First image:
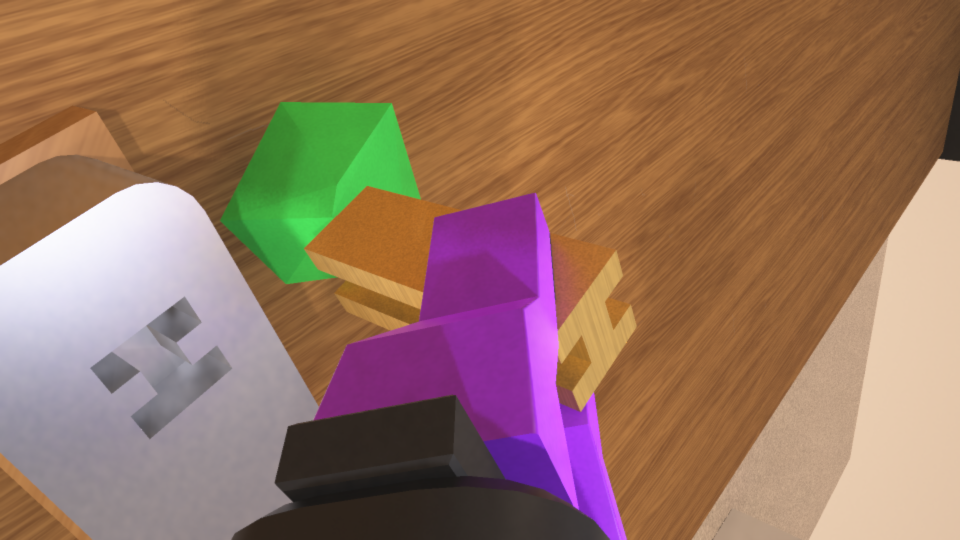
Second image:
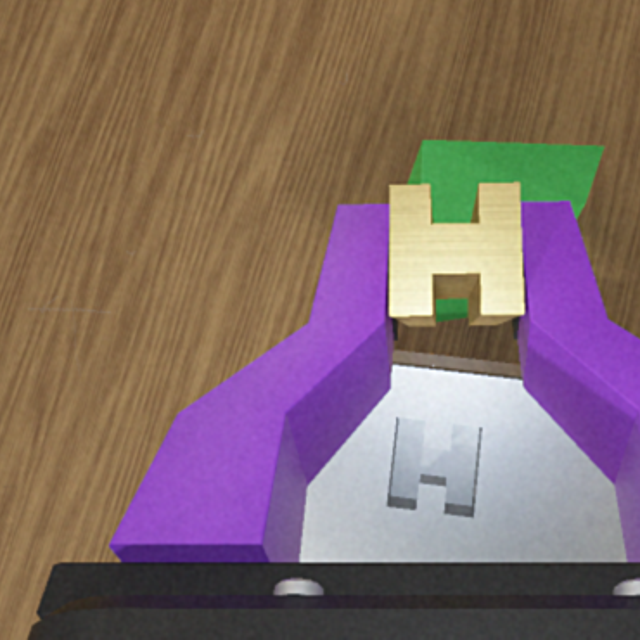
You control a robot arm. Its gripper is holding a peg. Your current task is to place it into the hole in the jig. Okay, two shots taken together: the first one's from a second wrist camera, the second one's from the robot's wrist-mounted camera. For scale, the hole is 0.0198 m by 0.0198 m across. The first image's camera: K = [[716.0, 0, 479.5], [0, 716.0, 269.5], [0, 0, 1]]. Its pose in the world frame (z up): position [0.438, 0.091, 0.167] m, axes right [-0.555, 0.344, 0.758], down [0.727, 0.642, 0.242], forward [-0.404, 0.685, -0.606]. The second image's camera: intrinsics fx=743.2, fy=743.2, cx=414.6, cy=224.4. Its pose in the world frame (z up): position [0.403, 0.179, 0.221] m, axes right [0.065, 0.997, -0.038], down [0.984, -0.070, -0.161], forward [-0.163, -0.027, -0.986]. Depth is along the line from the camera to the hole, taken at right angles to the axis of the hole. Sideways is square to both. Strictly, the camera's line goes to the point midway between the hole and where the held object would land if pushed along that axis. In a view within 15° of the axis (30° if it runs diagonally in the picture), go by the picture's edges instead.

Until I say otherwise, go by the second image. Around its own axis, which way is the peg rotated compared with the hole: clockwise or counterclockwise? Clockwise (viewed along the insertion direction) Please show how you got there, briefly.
Across its tip, its midline runs from [408, 283] to [494, 282]
Matched to the hole, that would run from [409, 278] to [494, 287]
So it's rolled about 7° counterclockwise
Answer: Counterclockwise
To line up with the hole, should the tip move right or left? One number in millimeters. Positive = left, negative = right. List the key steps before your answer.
Tip at [451, 282], hole at [434, 466]
Gap along the axis ≈ 10.8 mm
Pushed straight in, it lands at [450, 286]
Its miss has a component of 17.4 px right
Scale that way ≈ 4.32 px/mm
Offset = 17.4 / 4.32 = 4.0 mm
Answer: 4.0
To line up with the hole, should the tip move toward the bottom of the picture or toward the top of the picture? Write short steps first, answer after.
Tip at [451, 282], hole at [434, 466]
Gap along the axis ≈ 10.8 mm
Pushed straight in, it lands at [450, 286]
Its miss has a component of 180.3 px toward the top of the picture
Scale that way ≈ 4.4 px/mm
Offset = 180.3 / 4.4 = 41.0 mm
Answer: Down
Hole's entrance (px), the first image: [167, 368]
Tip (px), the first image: [356, 249]
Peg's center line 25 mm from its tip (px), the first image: [444, 279]
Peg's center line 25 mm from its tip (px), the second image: [452, 271]
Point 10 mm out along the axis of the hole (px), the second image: [434, 474]
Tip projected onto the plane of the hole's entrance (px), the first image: [324, 238]
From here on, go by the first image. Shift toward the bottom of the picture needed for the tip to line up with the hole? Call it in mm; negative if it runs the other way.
36.5
